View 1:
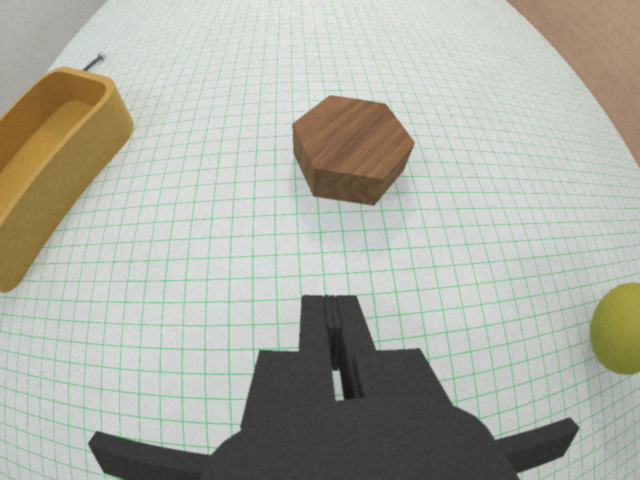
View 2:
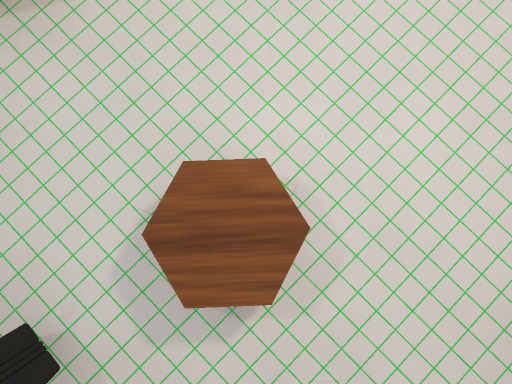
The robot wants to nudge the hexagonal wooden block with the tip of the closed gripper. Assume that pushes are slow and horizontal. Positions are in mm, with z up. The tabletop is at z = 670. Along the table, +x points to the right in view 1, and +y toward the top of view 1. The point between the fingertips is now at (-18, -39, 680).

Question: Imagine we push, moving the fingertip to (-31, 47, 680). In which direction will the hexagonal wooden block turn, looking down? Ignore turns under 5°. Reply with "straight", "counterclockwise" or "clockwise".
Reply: clockwise

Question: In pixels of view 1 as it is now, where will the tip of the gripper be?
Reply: (306, 166)

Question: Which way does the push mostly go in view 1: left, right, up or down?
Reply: up

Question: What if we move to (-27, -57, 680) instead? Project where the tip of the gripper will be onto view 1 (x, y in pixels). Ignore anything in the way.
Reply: (310, 352)
